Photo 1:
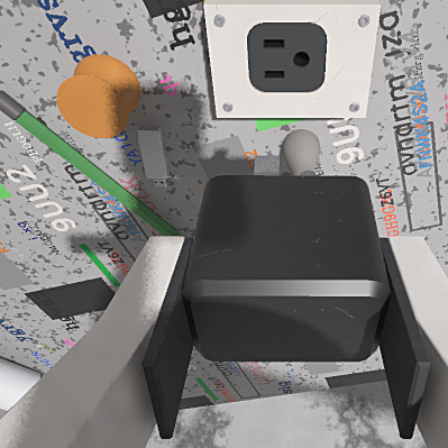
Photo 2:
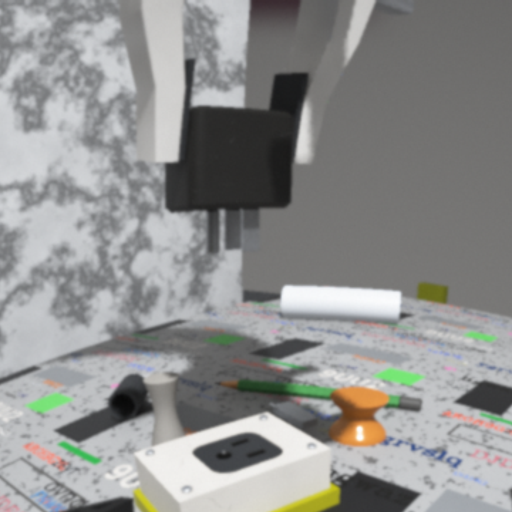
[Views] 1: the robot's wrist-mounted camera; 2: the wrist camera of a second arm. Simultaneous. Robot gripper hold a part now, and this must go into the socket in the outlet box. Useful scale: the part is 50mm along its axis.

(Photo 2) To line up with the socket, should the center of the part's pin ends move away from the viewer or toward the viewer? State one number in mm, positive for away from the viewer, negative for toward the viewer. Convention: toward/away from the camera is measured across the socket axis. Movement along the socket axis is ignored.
0.0
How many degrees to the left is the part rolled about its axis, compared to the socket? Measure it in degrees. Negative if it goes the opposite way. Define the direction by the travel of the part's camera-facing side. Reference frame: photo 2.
0
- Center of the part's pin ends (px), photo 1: (286, 176)
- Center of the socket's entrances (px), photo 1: (286, 59)
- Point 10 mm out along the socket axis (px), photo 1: (286, 70)
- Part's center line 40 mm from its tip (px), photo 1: (286, 291)
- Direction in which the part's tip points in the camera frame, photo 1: [0.00, -0.67, 0.74]
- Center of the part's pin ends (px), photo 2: (228, 251)
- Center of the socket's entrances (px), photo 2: (236, 451)
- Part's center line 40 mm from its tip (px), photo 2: (229, 140)
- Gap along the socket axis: 78.0 mm
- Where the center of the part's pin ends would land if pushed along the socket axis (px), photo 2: (237, 451)
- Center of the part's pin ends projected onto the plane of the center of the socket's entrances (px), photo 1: (286, 59)
